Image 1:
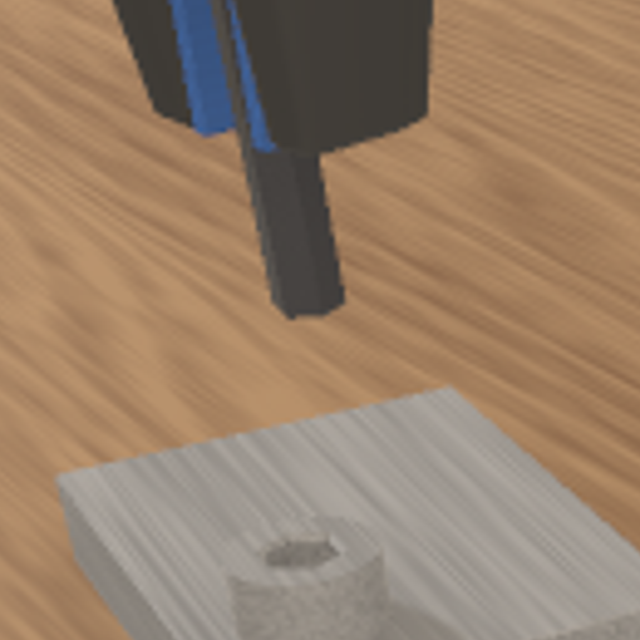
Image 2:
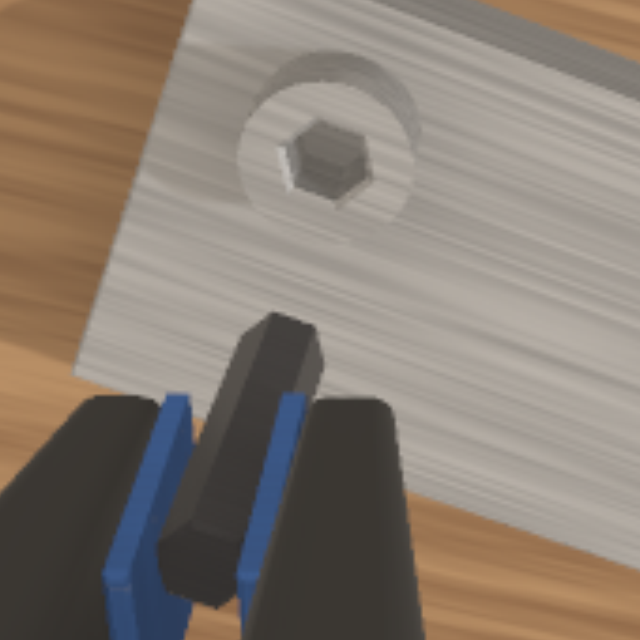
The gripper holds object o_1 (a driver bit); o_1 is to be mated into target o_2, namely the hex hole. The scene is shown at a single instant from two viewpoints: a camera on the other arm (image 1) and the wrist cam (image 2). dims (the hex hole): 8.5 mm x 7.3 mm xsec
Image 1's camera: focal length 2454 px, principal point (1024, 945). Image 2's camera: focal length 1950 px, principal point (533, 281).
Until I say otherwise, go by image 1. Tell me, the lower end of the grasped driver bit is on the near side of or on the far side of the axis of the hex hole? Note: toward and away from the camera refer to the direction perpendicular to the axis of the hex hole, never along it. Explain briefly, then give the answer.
Image 1: tip at (310, 307), hex hole at (301, 550)
Image 2: tip at (283, 348), hex hole at (325, 164)
Let g be the gap along the axis, d the offset away from image 1's camera, and s the offset to the right in image 1
s ≈ 5.4 mm
In image 1 it looks 24.2 mm out along the axis: 0.91 g + 0.42 d = 24.2
In image 2 it looks 1.2 mm across the axis (right is positive): 0.95 d - 0.31 s = 1.2
Solving: g = 25.2 mm, d = 3.0 mm
Answer: Far side
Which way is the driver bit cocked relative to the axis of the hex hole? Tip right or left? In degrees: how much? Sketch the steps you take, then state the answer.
Tip at (310, 307)
10 mm back along its center line: (291, 212)
If it were straight, that would be at (293, 211)
The difference has a component of 2.0 px left
At about 10.24 px/mm, that's 2.0 / 10.24 = 0.2 mm
Its rear end leans asin(0.2 / 10) = 1° that way, so its tip points right
Answer: Right, 1 deg
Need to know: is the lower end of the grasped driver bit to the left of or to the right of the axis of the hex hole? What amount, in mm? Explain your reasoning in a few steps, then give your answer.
Tip at (310, 307), hex hole at (301, 550)
Gap along the axis ≈ 25.3 mm
Pushed straight in, it lands at (349, 531)
Its miss has a component of 51.3 px right
Scale that way ≈ 9.52 px/mm
Offset = 51.3 / 9.52 = 5.4 mm
Answer: Right, 5.4 mm
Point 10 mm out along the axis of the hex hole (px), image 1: (284, 463)
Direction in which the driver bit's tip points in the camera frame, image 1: [0.01, 0.79, 0.61]
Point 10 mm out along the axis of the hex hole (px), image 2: (312, 208)
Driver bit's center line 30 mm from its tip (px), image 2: (215, 535)
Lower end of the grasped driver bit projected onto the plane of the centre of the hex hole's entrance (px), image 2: (320, 222)
